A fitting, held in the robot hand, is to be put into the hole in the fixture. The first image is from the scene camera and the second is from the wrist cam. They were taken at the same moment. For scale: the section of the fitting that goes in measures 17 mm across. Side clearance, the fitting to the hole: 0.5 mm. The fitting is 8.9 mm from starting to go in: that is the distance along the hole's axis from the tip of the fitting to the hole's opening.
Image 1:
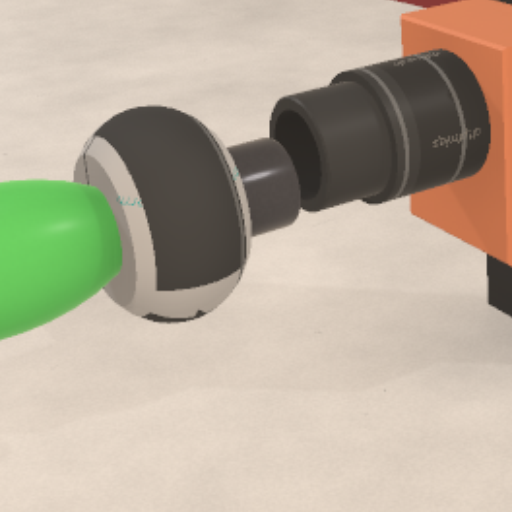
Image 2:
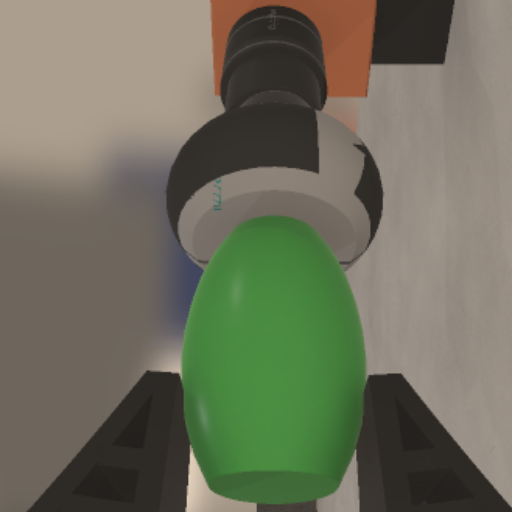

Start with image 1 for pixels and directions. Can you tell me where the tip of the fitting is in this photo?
(278, 181)
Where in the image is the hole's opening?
(297, 155)
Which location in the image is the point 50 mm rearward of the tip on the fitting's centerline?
(18, 254)
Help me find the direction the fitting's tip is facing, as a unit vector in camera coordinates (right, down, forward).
[0.85, -0.24, 0.47]
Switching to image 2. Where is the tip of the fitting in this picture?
(275, 121)
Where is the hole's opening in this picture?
(272, 127)
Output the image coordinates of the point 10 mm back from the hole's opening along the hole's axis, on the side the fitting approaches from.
(272, 155)
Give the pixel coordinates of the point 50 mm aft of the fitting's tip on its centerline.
(273, 323)
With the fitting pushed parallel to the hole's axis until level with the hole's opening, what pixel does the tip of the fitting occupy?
(275, 97)
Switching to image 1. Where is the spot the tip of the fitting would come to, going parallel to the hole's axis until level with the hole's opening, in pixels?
(320, 169)
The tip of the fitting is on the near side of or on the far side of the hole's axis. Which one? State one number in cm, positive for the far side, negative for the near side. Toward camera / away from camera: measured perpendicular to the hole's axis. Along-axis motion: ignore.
-0.8
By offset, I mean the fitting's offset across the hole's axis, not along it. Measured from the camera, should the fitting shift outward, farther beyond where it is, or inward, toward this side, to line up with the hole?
Outward
